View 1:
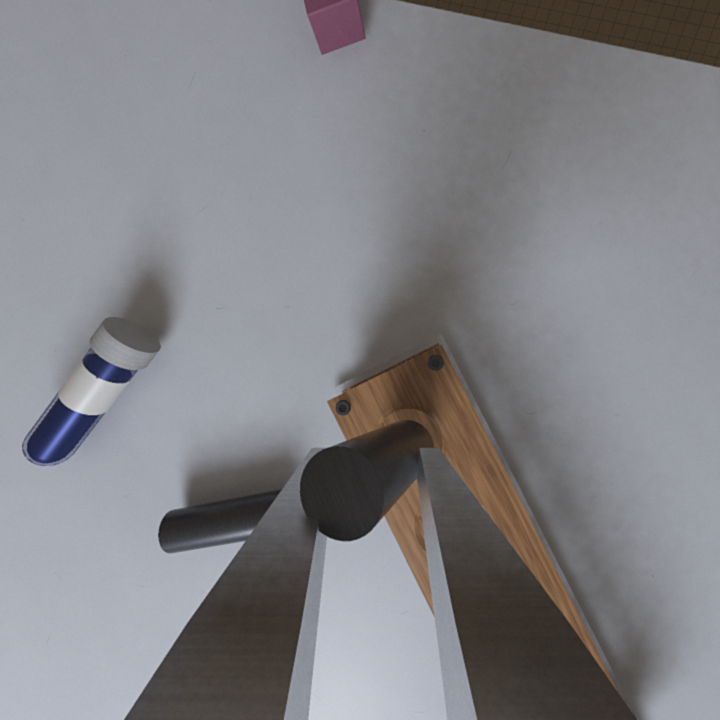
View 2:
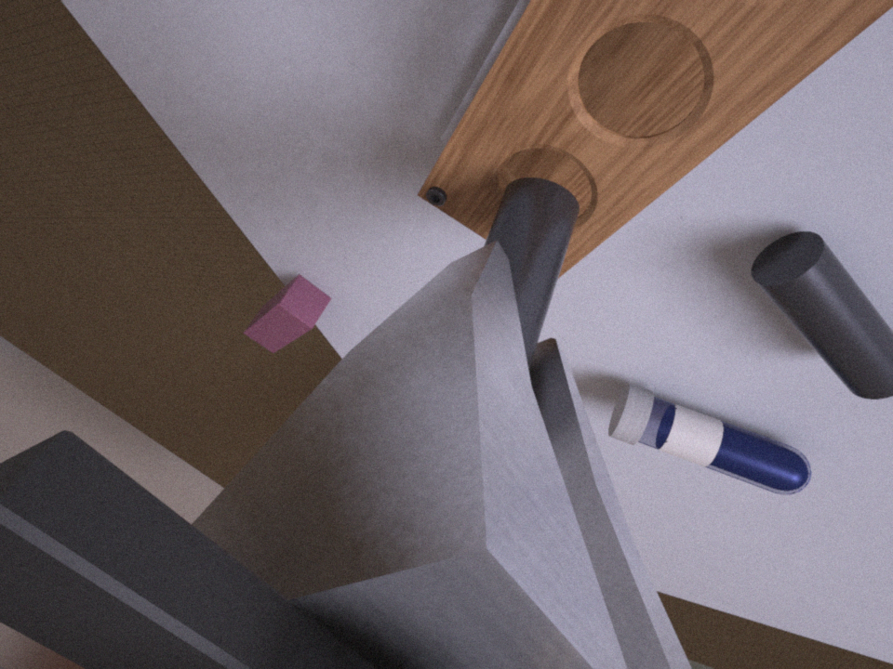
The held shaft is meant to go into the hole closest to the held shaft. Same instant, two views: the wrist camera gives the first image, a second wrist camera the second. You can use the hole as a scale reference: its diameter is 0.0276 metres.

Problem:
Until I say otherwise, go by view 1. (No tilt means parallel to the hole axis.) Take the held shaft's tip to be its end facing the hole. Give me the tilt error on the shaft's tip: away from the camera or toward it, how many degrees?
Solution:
Away from the camera, 6°
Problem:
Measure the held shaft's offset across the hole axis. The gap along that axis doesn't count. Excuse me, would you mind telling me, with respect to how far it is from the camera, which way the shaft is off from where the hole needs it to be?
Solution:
Too far from the camera
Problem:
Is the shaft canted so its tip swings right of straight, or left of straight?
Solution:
Right
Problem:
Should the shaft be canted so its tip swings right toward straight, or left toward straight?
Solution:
Left
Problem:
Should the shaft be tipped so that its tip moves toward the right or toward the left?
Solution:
Its tip should move toward the left.
